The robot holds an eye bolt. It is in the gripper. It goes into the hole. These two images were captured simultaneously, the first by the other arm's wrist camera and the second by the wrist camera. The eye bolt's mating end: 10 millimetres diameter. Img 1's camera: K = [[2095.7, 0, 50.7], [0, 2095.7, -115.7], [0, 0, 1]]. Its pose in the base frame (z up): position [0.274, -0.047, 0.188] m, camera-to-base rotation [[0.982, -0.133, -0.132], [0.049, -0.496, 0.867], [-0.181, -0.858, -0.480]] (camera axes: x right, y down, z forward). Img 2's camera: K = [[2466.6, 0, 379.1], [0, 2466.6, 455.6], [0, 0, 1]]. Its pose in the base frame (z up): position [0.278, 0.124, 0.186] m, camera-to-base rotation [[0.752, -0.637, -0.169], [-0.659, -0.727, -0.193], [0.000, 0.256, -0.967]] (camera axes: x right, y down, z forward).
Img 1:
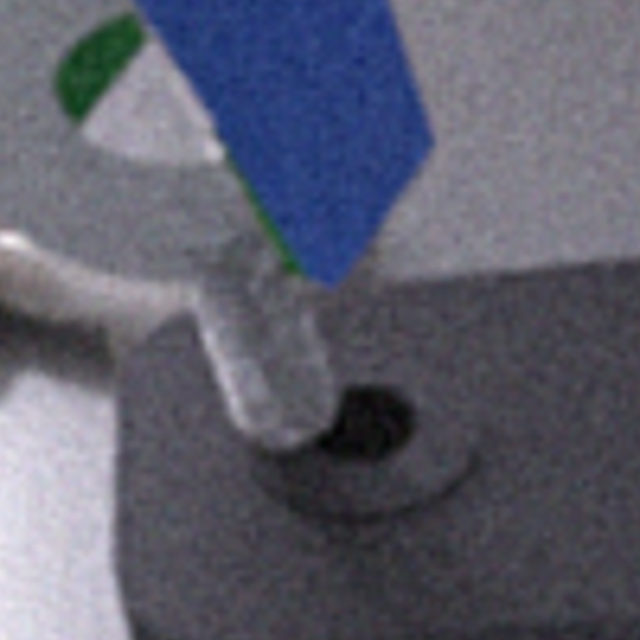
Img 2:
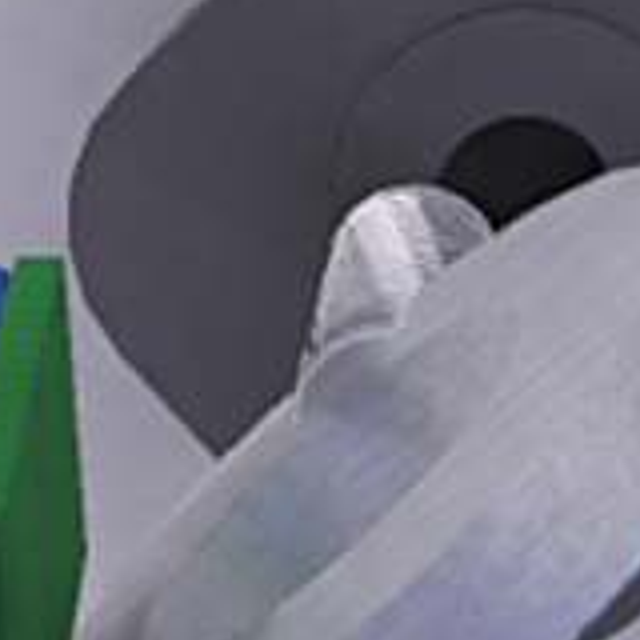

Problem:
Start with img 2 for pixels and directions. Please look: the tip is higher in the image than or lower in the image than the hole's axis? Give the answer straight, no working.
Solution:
lower
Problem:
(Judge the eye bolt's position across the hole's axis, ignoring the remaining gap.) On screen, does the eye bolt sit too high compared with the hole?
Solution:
No
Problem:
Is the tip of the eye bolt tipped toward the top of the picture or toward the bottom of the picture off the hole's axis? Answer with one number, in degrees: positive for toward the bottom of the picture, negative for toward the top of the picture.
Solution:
-6
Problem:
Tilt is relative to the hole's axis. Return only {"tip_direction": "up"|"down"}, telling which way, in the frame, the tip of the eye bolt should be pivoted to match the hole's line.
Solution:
{"tip_direction": "down"}
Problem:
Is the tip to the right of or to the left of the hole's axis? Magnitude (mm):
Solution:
left, 6.2 mm
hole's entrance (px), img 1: (361, 422)
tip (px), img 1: (287, 409)
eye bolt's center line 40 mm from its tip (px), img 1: (175, 88)
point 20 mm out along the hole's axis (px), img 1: (337, 259)
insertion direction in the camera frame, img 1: [0.18, 0.86, 0.48]
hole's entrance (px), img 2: (524, 206)
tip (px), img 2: (416, 264)
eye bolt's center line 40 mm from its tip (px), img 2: (373, 531)
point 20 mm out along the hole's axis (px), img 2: (546, 269)
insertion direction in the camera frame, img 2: [0.00, -0.26, 0.97]
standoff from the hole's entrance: 1.0 mm
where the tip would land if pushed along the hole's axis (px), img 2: (416, 261)
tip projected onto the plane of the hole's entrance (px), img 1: (288, 417)
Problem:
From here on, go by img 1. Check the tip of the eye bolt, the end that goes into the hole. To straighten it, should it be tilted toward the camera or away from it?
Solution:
Toward the camera
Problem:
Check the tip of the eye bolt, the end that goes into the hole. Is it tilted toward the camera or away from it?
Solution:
Away from it
